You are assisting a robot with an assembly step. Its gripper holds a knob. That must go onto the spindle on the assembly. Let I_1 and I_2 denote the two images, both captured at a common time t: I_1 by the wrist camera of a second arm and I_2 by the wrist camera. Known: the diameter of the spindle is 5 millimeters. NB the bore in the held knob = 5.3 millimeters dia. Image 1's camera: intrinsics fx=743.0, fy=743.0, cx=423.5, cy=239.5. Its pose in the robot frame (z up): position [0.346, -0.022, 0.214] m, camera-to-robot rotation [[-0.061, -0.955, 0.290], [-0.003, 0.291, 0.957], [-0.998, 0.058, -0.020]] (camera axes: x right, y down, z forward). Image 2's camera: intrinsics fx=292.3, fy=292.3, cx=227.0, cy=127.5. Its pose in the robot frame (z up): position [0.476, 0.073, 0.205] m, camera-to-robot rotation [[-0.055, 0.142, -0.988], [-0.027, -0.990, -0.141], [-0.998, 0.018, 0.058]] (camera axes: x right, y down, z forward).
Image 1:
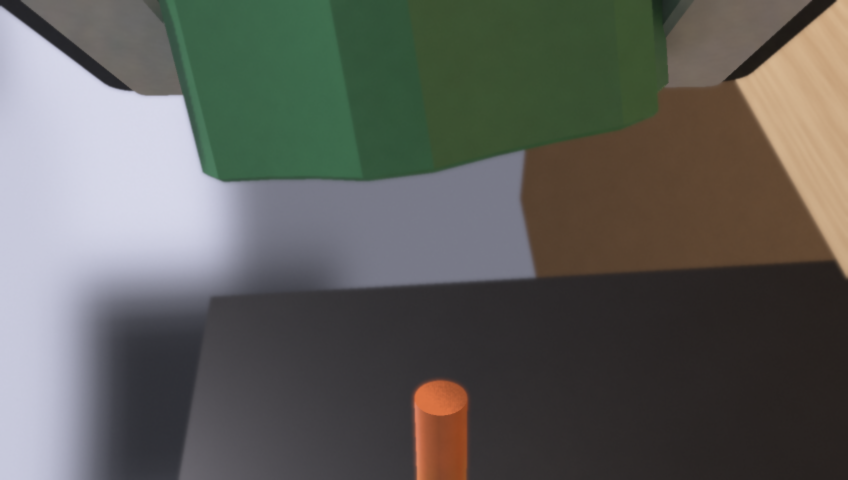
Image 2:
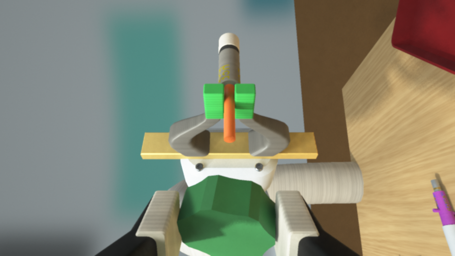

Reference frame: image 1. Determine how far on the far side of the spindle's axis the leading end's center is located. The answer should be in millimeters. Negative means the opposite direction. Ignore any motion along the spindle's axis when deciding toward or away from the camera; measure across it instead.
-1.9
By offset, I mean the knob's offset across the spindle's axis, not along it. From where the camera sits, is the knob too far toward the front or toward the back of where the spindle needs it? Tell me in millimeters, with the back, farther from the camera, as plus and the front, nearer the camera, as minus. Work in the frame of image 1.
-1.9 mm
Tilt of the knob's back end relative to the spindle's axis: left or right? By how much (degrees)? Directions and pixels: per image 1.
8° left
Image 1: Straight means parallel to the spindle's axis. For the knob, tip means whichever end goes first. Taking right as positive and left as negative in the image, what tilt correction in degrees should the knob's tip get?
-8°
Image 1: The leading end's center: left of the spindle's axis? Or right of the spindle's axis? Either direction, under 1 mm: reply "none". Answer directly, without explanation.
none
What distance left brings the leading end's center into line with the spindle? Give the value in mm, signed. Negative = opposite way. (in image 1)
-0.1
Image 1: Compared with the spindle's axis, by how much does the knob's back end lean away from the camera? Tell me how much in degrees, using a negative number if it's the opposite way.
10
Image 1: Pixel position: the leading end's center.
(435, 123)
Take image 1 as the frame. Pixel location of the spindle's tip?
(440, 397)
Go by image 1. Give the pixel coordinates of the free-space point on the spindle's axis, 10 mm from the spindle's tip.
(439, 309)
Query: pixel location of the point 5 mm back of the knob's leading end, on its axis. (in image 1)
(425, 55)
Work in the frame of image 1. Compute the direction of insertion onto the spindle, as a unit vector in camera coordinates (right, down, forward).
[0.02, 0.88, 0.47]
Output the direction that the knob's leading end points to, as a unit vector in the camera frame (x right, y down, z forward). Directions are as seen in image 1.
[0.16, 0.94, 0.30]
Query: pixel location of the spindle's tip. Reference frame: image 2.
(229, 139)
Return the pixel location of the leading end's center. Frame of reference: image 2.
(229, 203)
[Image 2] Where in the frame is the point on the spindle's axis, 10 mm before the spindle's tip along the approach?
(229, 159)
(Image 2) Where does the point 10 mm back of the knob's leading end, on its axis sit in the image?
(225, 227)
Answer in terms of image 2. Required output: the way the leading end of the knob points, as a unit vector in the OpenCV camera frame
[0.14, -0.67, 0.73]
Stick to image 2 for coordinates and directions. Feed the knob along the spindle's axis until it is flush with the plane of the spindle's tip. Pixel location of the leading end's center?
(229, 141)
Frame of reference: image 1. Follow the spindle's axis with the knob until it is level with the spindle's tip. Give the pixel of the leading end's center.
(439, 411)
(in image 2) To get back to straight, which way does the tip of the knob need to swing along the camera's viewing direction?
Toward the camera
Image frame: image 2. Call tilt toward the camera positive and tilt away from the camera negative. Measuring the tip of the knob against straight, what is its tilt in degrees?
-11°
